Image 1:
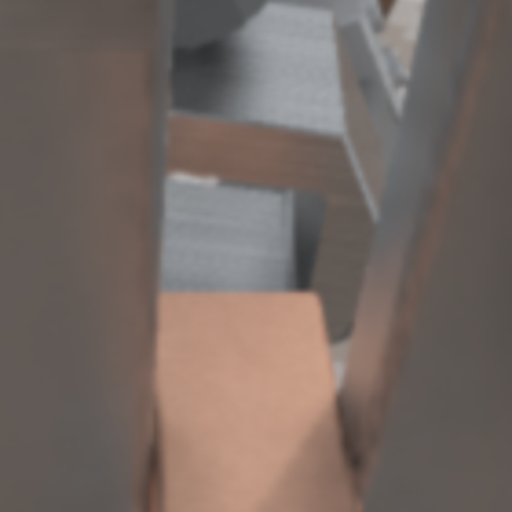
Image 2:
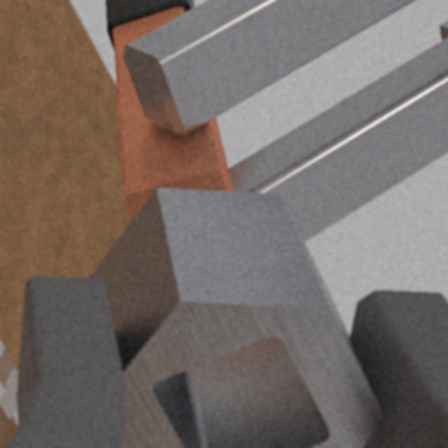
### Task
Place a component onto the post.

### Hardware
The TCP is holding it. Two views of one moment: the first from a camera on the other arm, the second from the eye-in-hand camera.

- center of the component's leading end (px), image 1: [234, 254]
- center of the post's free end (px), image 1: [230, 367]
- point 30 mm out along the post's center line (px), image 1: [210, 193]
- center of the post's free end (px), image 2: [185, 223]
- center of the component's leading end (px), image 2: [207, 281]
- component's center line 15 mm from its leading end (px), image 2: [227, 358]
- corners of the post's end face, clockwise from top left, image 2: [121, 196], [219, 168], [249, 250], [153, 276]
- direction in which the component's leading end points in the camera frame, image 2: [0.06, -0.34, 0.94]
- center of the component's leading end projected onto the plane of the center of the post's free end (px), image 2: [195, 213]
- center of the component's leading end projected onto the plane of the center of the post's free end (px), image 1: [246, 348]
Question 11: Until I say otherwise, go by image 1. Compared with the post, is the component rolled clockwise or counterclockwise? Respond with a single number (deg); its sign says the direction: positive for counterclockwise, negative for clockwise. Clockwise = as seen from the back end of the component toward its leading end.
+7
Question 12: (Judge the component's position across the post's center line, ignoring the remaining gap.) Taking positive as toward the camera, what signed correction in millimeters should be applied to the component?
-2 mm
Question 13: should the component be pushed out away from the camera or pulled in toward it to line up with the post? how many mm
pushed out away from the camera, 2 mm
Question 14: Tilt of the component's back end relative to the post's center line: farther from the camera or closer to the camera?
closer
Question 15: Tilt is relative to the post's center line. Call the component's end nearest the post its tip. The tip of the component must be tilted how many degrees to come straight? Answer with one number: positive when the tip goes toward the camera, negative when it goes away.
+3°
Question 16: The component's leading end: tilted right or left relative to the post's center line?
left
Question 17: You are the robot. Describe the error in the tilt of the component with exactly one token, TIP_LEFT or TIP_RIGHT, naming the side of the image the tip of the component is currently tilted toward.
TIP_LEFT
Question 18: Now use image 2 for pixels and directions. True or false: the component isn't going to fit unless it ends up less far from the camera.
False
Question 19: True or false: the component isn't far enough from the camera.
True
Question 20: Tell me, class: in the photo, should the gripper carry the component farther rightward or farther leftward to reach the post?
It should carry it farther leftward.
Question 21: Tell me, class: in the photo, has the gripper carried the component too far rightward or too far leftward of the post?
It has carried it too far rightward.
